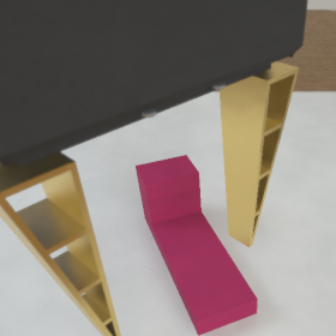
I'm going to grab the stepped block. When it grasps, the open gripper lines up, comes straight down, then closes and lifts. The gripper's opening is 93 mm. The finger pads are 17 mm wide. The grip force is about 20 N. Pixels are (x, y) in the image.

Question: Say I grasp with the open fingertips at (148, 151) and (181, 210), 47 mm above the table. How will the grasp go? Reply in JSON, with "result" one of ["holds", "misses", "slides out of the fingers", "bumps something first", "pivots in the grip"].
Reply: {"result": "holds"}
